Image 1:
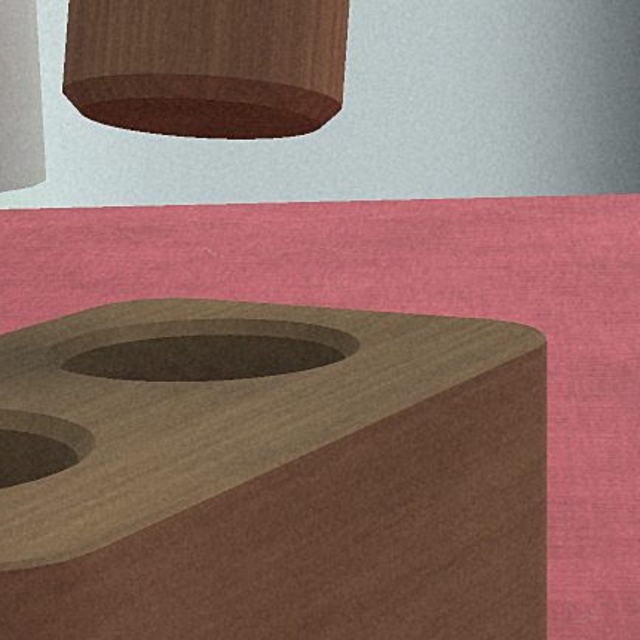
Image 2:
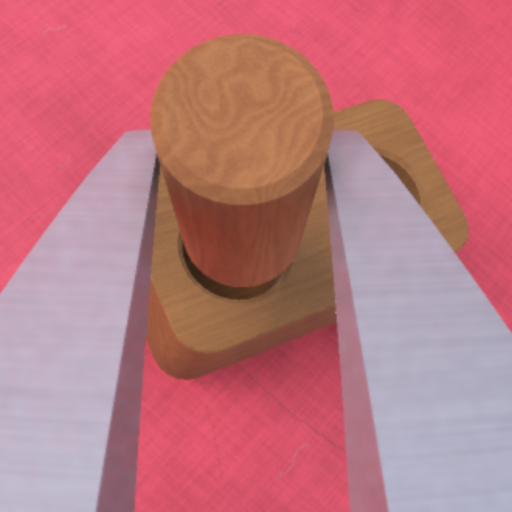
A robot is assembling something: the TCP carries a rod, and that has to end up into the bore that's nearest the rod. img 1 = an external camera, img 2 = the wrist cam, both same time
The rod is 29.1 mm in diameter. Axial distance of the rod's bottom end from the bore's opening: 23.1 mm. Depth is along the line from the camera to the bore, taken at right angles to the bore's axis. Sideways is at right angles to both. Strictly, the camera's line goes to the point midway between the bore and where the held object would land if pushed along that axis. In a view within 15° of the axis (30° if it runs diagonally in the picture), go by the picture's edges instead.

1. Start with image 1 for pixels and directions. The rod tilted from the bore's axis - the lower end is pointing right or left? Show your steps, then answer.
Lower end at x=199, y=119
10 mm back along its center line: x=206, y=24
If it were straight, that would be at x=196, y=22
The difference has a component of 10.3 px right
At about 9.68 px/mm, that's 10.3 / 9.68 = 1.1 mm
Its upper end leans asin(1.1 / 10) = 6° that way, so its lower end points left
So: Left
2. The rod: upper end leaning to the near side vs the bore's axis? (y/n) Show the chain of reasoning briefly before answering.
If it were straight, the rod would be seen about 85° from end-on
It's seen about 99° from end-on
Its upper end leans 99 - 85 = 14° to the far side, so its lower end points to the near side
So: No
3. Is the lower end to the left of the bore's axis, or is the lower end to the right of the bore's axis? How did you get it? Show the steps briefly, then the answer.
Lower end at x=199, y=119, bore at x=201, y=347
Gap along the axis ≈ 23.1 mm
Pushed straight in, it lands at x=207, y=336
Its miss has a component of 6.3 px right
Scale that way ≈ 9.56 px/mm
Offset = 6.3 / 9.56 = 0.7 mm
So: Right
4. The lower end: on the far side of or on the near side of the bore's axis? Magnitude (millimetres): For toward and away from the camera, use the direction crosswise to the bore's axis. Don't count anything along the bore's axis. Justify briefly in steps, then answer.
Image 1: lower end at x=199, y=119, bore at x=201, y=347
Image 2: lower end at x=242, y=230, bore at x=236, y=247
Let g be the gap along the axis, d the offset away from image 1's camera, and s the offset to the right in image 1
s ≈ 0.7 mm
In image 1 it looks 23.8 mm out along the axis: 0.98 g + 0.2 d = 23.8
In image 2 it looks 4.2 mm out along the axis: 0.41 g - 0.91 d + 0.05 s = 4.2
Solving: g = 23.1 mm, d = 5.8 mm
So: Far side, 5.8 mm
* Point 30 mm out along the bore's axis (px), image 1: x=191, y=56
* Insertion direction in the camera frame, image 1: [0.05, 0.98, 0.20]
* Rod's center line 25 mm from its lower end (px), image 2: x=242, y=203
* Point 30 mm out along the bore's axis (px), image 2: x=263, y=203
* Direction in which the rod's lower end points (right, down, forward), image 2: [0.00, 0.43, 0.90]
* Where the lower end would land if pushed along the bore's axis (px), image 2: x=222, y=261
